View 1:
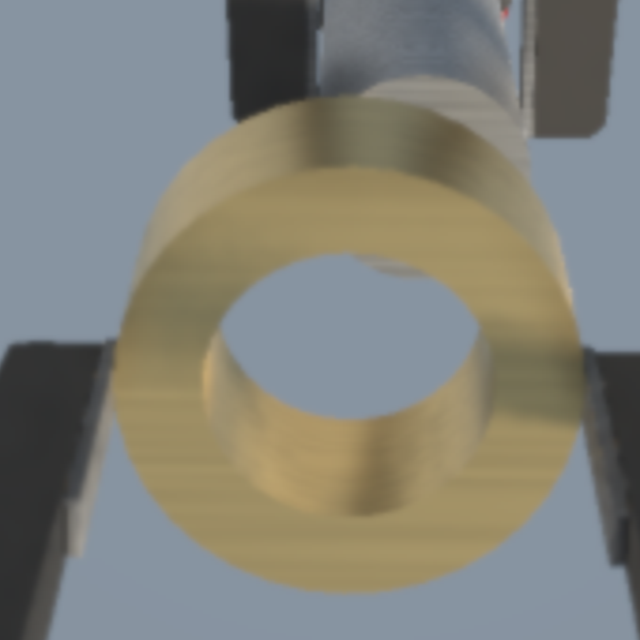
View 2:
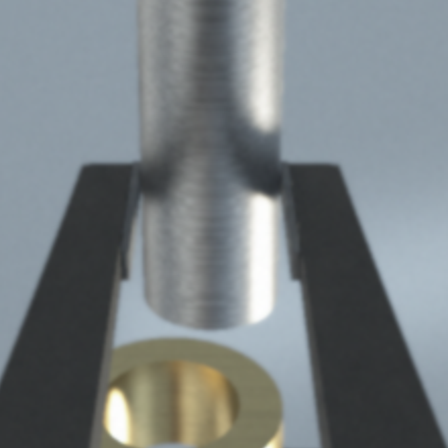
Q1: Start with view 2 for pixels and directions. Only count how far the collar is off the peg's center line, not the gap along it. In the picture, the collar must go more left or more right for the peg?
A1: More right
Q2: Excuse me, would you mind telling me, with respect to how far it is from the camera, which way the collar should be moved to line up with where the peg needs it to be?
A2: Nearer the camera
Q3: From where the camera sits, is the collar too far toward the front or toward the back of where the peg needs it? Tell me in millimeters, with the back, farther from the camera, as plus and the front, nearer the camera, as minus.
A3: +2.4 mm
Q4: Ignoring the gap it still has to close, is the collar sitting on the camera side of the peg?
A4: No
